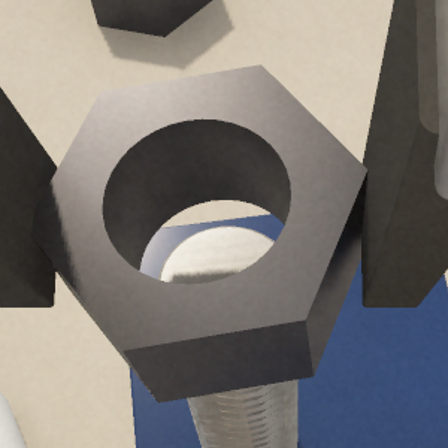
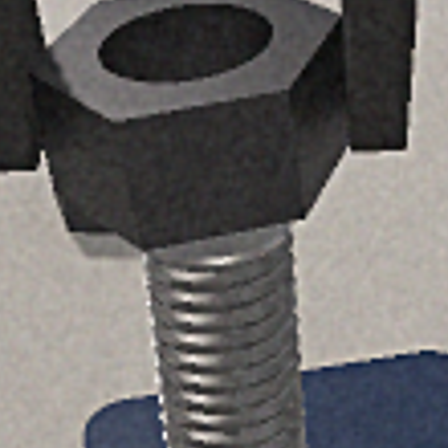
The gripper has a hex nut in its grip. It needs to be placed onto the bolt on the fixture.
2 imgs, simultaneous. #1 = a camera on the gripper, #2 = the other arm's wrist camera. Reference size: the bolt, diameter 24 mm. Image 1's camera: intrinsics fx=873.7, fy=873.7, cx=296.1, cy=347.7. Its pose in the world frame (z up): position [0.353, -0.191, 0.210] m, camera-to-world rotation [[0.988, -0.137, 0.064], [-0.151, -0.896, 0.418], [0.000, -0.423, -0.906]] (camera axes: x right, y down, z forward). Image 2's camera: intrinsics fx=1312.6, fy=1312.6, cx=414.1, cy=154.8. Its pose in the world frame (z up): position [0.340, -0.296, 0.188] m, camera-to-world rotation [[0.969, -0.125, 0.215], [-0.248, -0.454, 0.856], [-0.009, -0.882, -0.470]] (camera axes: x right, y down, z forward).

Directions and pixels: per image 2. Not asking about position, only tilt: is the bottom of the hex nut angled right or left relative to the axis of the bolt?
Right
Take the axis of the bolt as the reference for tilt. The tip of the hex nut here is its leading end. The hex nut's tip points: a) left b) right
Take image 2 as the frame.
b
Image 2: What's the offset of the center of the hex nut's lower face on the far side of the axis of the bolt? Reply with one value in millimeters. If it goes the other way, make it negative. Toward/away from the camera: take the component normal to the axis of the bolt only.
-4.7
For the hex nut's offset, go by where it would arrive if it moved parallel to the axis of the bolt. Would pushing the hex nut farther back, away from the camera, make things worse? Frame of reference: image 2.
No
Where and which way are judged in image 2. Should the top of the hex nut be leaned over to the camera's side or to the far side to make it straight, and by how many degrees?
To the far side, 3 degrees.
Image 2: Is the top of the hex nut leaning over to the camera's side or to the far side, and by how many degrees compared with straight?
To the camera's side, 3 degrees.
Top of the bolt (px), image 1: (226, 283)
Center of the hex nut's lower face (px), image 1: (219, 270)
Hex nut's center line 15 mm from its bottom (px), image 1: (203, 219)
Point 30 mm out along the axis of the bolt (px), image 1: (209, 172)
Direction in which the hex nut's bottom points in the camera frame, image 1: [0.07, 0.37, 0.93]
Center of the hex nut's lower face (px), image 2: (208, 165)
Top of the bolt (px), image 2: (215, 220)
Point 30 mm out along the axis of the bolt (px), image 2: (198, 41)
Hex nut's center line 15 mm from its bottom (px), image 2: (192, 75)
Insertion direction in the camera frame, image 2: [0.01, 0.88, 0.47]
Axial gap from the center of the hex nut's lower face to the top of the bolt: 12.3 mm
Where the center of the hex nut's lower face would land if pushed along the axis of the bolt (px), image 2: (215, 236)
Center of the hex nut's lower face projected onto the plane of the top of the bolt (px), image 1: (225, 308)
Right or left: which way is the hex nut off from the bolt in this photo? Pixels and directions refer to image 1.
It's off to the left.
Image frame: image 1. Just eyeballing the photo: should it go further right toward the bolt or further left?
It should go further right.
